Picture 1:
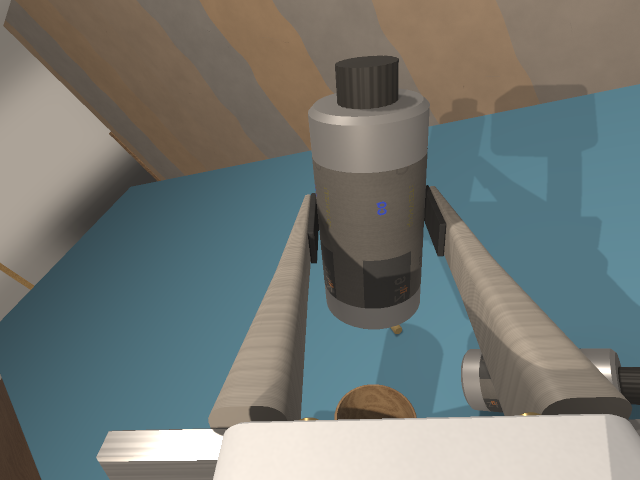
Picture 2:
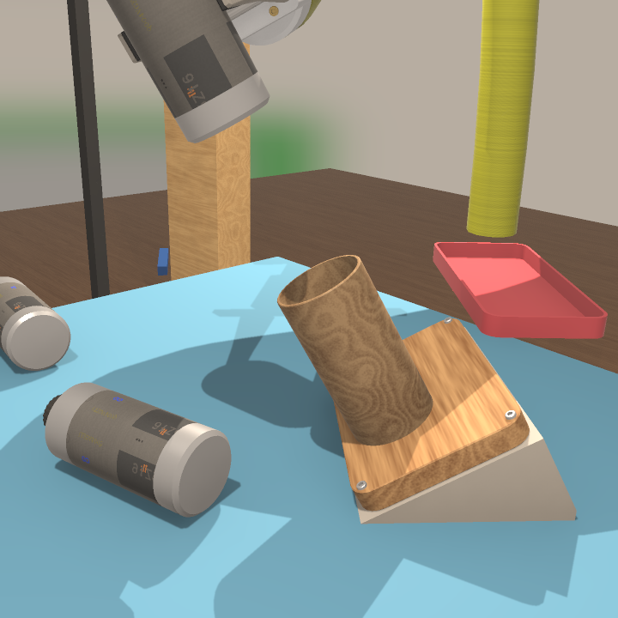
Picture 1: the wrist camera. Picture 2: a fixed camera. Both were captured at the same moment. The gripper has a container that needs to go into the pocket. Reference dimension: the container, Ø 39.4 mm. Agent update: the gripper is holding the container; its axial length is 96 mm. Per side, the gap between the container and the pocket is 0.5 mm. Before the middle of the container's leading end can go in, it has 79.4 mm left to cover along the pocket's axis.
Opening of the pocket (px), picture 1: (375, 417)
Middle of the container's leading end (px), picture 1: (372, 300)
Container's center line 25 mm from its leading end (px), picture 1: (371, 251)
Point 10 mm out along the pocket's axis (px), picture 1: (374, 405)
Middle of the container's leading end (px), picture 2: (231, 122)
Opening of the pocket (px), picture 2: (317, 279)
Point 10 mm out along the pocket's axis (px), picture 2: (307, 261)
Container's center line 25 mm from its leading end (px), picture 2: (200, 66)
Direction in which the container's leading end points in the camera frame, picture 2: [0.46, 0.82, 0.34]
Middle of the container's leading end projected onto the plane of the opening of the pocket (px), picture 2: (317, 280)
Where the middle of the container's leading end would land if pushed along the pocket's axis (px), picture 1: (375, 416)
